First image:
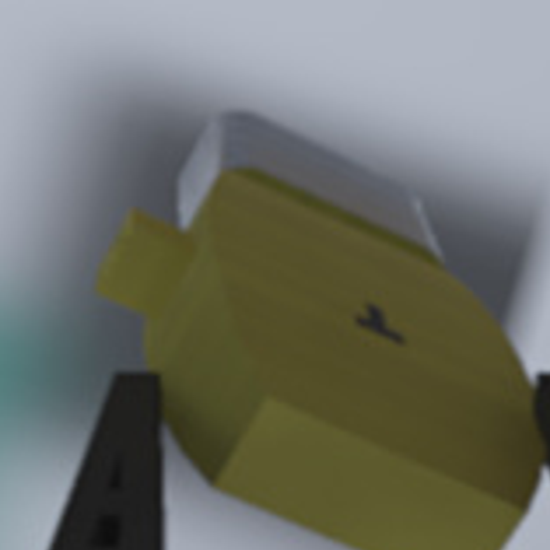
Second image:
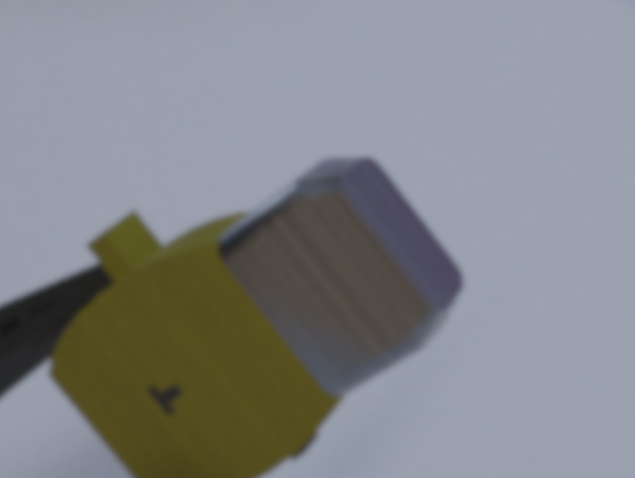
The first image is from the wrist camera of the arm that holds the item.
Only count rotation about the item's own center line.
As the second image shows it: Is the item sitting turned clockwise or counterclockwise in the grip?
Counterclockwise
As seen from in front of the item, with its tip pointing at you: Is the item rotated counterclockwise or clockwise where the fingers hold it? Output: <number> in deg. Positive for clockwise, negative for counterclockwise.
-27
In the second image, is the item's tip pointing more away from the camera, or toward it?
Toward
